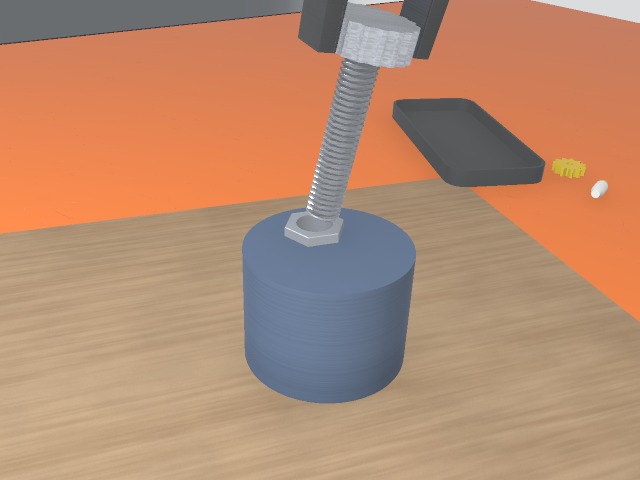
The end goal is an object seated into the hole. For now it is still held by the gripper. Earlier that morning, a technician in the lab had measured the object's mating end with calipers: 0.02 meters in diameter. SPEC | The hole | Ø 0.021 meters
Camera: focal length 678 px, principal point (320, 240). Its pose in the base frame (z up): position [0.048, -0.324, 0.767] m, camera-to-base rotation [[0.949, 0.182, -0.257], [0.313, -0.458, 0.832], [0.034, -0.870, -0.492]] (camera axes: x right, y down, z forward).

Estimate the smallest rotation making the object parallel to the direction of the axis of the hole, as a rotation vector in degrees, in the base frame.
[2, -11, 0]

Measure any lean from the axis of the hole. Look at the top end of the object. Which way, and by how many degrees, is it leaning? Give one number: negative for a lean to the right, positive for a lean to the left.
-11°

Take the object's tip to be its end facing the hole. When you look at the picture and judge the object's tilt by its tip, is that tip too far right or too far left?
The tip is too far left.

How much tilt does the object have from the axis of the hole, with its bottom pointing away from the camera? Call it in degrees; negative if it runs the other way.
1

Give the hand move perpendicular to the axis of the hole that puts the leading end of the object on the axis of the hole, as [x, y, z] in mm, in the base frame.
[-3.1, -3.7, 0.0]

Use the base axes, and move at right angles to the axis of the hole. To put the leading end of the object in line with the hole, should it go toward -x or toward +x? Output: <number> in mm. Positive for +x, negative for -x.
-3.1

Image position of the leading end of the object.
(322, 213)

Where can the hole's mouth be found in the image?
(314, 223)

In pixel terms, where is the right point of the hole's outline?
(333, 223)

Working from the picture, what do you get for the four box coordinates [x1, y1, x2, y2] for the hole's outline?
[296, 214, 333, 231]

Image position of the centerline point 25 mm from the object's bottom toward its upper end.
(332, 174)

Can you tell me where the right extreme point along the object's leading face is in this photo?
(337, 216)

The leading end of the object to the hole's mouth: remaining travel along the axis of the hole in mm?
5.2 mm

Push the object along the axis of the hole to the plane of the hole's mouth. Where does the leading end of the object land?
(321, 221)

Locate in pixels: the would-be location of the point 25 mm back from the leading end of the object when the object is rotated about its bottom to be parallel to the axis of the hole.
(323, 172)

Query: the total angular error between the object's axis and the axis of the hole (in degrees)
11
